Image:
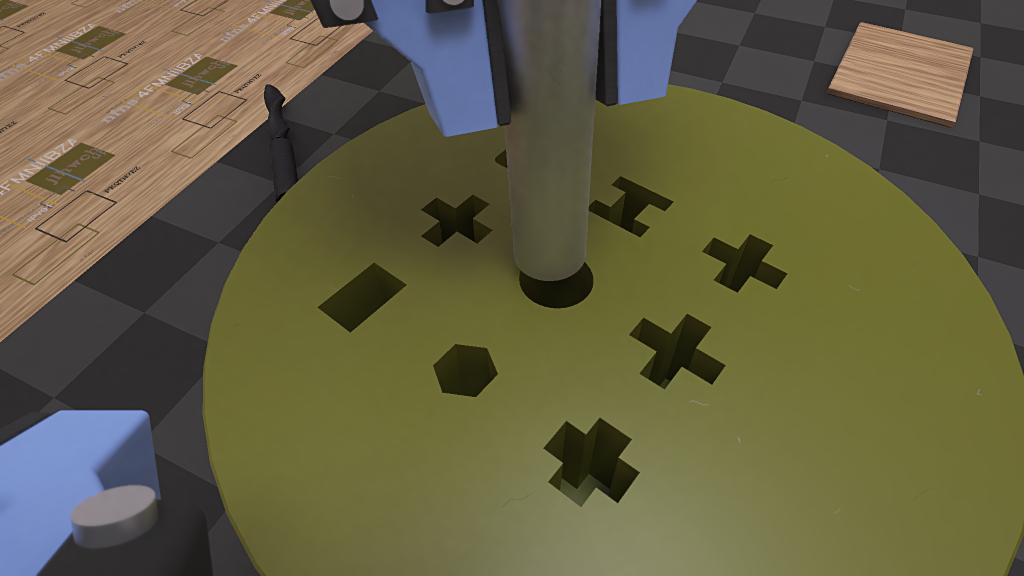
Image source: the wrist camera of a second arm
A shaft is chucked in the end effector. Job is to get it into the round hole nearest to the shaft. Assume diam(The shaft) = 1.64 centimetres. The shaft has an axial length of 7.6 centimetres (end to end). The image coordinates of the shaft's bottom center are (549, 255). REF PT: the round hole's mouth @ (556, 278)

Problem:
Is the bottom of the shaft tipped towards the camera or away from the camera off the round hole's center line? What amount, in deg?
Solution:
away, 1°
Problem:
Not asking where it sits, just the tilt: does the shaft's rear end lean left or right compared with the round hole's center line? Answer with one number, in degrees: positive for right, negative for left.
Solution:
-2
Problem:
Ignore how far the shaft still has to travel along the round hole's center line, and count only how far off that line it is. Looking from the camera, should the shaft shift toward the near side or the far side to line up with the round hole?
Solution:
Near side
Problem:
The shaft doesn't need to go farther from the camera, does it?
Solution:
No, it doesn't.
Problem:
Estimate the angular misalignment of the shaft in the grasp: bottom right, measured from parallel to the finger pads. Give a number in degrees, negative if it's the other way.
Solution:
3
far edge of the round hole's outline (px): (557, 251)
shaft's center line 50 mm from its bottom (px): (548, 56)
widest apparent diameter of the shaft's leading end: 64 px
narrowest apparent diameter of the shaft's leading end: 48 px
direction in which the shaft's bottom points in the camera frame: [0.05, 0.63, 0.78]
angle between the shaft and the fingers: 20°
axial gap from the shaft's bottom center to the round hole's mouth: 3.5 mm
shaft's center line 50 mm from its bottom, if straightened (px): (558, 54)
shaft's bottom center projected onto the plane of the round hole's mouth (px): (549, 265)
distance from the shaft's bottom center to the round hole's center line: 4.3 mm
